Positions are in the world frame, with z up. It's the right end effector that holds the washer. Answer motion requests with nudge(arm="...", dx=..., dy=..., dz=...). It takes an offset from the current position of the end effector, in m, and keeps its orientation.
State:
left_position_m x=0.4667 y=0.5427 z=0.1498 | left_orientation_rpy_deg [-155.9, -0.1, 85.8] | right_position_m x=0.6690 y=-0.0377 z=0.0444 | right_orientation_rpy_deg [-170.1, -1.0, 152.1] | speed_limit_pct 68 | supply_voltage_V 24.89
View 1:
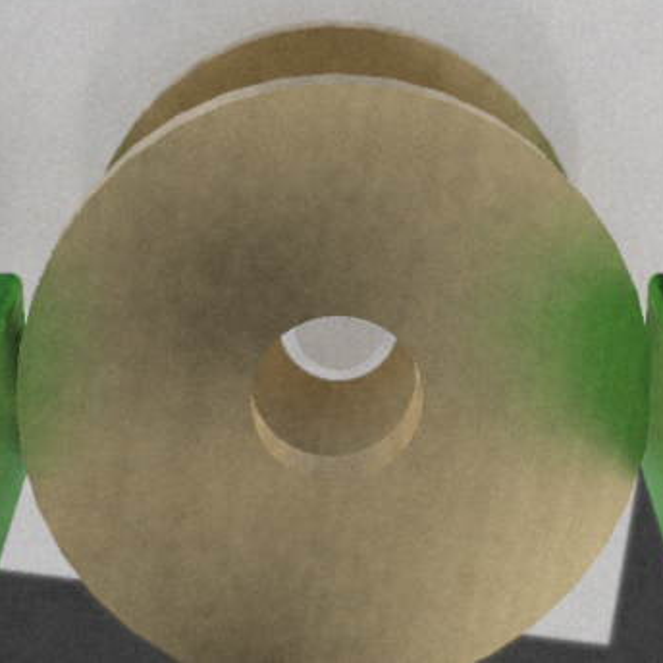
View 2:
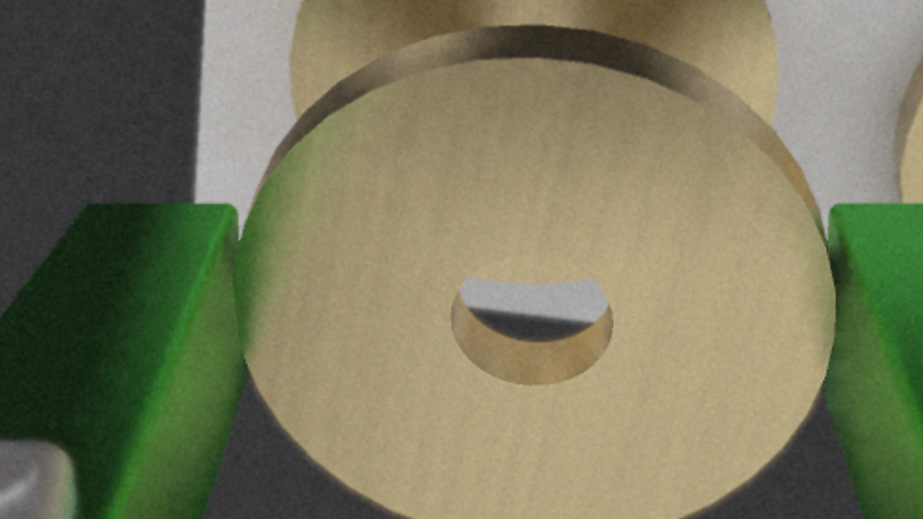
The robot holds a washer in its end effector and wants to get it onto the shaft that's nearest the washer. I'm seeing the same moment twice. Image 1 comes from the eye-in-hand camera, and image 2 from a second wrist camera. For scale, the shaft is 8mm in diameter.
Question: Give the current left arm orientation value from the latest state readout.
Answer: [-155.9, -0.1, 85.8]
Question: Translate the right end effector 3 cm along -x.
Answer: nudge(arm="right", dx=-0.0300, dy=0.0000, dz=0.0000)
